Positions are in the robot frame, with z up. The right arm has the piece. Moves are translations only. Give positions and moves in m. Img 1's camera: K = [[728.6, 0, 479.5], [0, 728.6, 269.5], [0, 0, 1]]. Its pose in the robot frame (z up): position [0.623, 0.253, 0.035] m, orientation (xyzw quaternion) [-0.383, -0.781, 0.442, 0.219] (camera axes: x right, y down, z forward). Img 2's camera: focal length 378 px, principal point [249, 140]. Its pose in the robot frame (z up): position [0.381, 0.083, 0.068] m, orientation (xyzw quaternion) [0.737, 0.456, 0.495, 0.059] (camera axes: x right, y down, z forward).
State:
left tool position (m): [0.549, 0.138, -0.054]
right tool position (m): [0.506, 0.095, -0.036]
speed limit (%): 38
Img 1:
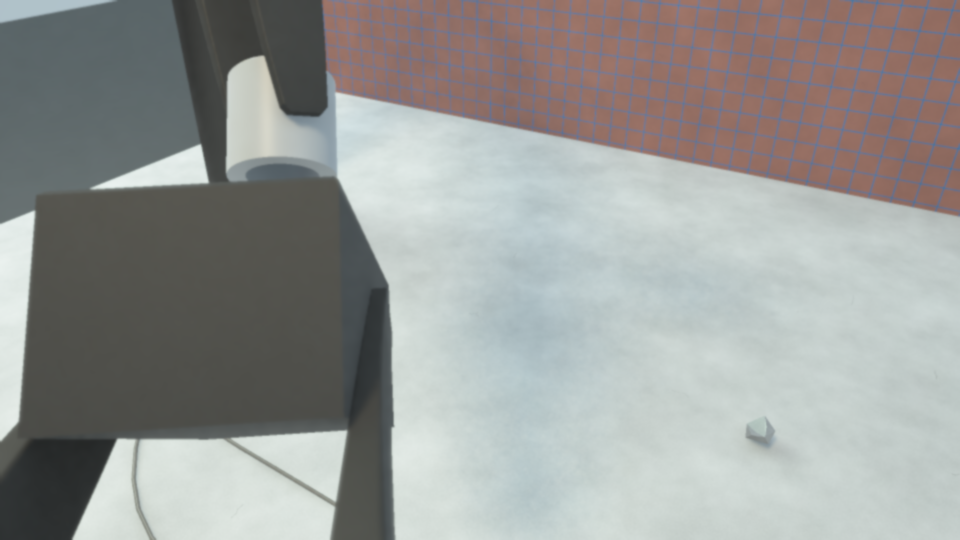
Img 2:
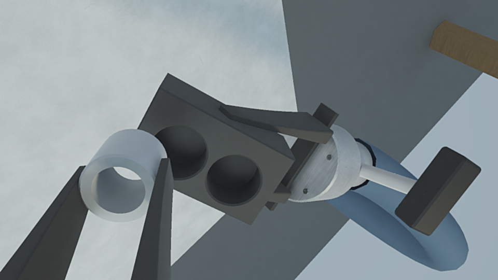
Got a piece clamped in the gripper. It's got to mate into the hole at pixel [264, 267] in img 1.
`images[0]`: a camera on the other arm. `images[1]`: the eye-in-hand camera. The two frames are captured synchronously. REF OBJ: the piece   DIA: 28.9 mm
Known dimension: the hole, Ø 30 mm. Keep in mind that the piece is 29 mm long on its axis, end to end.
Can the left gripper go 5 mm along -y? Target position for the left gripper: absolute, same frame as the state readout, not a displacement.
[0.549, 0.133, -0.054]

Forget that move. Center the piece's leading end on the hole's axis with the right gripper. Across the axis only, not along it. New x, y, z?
[0.516, 0.103, -0.023]
